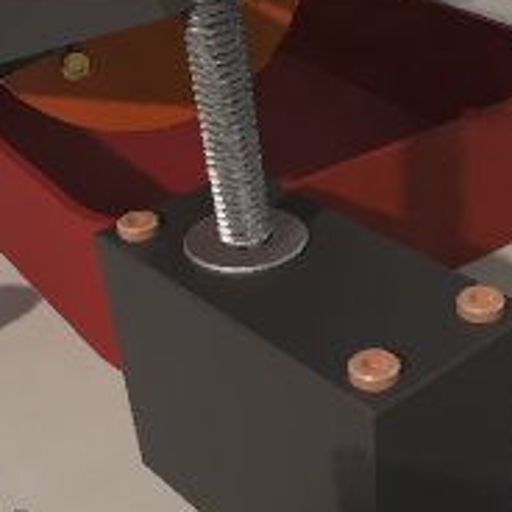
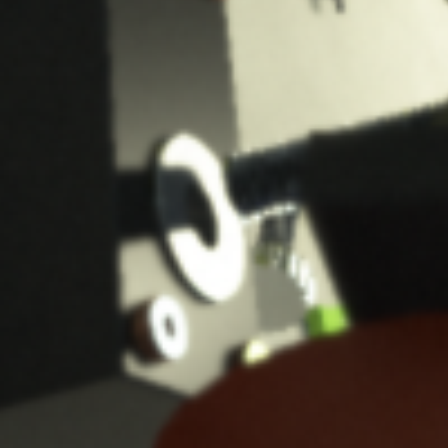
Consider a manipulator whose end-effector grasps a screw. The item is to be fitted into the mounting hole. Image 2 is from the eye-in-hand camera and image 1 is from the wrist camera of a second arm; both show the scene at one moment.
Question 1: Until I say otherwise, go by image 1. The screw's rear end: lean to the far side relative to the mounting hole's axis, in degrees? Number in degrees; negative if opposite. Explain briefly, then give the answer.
Tip at (245, 233)
30 mm back along its center line: (214, 35)
If it were straight, that would be at (223, 33)
The difference has a component of 1.2 px to the near side
At about 2.66 px/mm, that's 1.2 / 2.66 = 0.5 mm
Its rear end leans asin(0.5 / 30) = 1° that way, so its tip points to the far side
So: -1

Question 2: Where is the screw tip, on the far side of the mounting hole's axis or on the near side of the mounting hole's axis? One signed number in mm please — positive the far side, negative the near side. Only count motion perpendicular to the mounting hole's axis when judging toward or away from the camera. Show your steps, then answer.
Image 1: tip at (245, 233), mounting hole at (245, 235)
Image 2: tip at (233, 188), mounting hole at (203, 216)
Let g be the gap along the axis, d the offset away from image 1's camera, and s the offset to the right in image 1
s ≈ 0.0 mm
In image 1 it looks 0.3 mm out along the axis: 0.87 g + 0.5 d = 0.3
In image 2 it looks 4.0 mm out along the axis: 0.92 g - 0.35 d - 0.19 s = 4.0
Solving: g = 2.8 mm, d = -4.2 mm
So: -4.2

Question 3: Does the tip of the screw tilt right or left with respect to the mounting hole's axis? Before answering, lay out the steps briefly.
Tip at (245, 233)
30 mm back along its center line: (214, 35)
If it were straight, that would be at (223, 33)
The difference has a component of 8.5 px left
At about 7.69 px/mm, that's 8.5 / 7.69 = 1.1 mm
Its rear end leans asin(1.1 / 30) = 2° that way, so its tip points right
So: right
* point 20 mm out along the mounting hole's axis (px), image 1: (231, 112)
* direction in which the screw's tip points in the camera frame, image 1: [0.10, 0.77, 0.63]
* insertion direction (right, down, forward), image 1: [0.06, 0.79, 0.61]
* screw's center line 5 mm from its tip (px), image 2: (275, 177)
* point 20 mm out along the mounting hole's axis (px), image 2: (372, 167)
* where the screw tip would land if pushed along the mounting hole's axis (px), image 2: (211, 195)
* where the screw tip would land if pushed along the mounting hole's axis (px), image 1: (247, 249)
